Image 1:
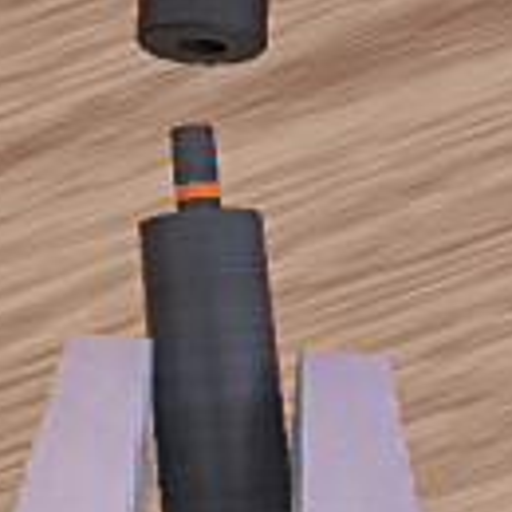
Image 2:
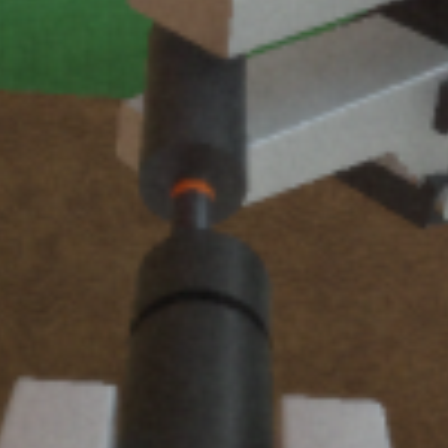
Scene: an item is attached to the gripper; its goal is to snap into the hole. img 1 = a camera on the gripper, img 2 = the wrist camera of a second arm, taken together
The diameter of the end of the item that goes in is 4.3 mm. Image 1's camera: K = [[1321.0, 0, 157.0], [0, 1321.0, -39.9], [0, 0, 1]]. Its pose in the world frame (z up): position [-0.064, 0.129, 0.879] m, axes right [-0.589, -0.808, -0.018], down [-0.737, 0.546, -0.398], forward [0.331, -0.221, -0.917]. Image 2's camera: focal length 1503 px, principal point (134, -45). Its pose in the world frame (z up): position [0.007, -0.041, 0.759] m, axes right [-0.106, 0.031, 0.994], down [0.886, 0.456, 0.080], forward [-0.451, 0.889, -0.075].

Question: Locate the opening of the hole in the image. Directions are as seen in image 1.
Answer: (201, 47)
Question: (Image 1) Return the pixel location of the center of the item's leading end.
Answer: (191, 128)
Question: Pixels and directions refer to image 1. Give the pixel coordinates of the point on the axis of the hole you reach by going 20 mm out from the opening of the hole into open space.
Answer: (190, 253)
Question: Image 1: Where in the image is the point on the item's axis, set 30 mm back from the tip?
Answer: (222, 460)
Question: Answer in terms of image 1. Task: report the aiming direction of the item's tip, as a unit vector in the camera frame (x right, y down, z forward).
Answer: [-0.08, -0.93, 0.35]
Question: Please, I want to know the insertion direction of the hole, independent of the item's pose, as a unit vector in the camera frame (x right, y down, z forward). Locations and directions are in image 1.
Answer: [0.06, -0.93, 0.37]
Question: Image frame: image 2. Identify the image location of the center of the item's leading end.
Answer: (191, 241)
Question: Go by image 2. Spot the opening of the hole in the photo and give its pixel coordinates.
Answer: (202, 284)
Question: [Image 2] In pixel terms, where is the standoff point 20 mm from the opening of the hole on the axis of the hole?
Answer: (208, 175)
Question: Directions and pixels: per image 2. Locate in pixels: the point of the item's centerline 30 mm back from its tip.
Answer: (196, 67)
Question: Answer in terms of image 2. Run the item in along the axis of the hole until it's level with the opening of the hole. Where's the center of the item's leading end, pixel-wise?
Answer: (188, 288)
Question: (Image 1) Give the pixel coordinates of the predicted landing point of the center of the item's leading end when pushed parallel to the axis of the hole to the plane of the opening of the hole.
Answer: (195, 51)
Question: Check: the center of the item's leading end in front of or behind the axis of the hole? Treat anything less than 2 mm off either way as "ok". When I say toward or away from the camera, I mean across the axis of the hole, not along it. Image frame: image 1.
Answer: ok
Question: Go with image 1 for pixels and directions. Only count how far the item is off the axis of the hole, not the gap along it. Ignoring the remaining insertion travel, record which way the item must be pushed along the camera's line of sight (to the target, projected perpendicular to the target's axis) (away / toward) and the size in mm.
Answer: Toward, 1.3 mm
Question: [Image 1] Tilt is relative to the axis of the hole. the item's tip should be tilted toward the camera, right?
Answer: no
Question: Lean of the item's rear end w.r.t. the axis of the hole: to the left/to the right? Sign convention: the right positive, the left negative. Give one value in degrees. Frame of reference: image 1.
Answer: 8
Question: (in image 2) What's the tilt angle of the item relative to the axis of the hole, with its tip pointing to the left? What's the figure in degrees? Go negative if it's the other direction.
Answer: -1
